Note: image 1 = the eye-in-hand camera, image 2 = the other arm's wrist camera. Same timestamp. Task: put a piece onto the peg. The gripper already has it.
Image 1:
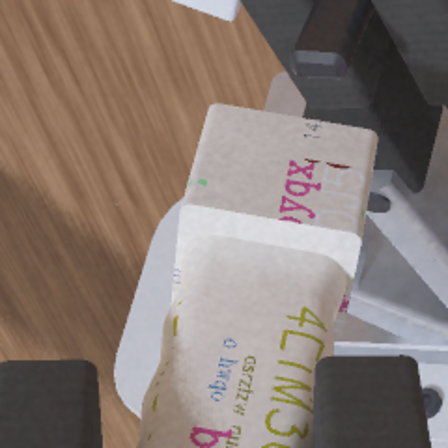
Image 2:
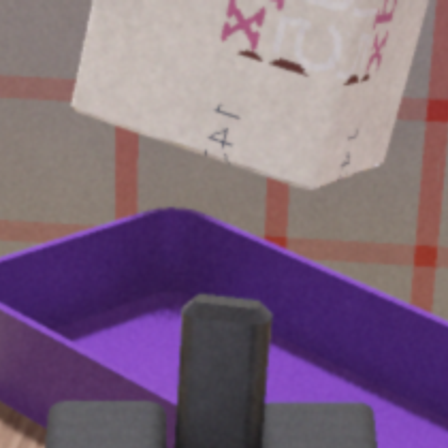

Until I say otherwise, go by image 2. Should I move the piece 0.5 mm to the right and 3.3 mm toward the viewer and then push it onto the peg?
Not yet. That move goes the wrong way. Tilt the piece's tail end 10° to the left, pivoting on its leading end. Roll it 13° anticlockwise, as seen from its tail end. Move the piece 0.5 mm to the right and 3.3 mm away from the viewer. Then push it straight on.
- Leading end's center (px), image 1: (285, 171)
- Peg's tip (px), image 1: (315, 69)
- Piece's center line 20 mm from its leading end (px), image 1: (257, 300)
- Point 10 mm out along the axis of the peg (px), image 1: (288, 130)
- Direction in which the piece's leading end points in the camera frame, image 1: [0.17, -0.73, 0.66]
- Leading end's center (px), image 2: (230, 137)
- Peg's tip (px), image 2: (227, 301)
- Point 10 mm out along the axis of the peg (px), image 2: (236, 162)
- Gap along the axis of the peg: 12.5 mm
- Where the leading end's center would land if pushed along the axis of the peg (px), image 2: (219, 316)
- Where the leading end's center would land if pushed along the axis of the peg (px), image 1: (319, 95)

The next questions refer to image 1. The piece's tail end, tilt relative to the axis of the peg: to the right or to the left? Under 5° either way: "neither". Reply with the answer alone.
Right
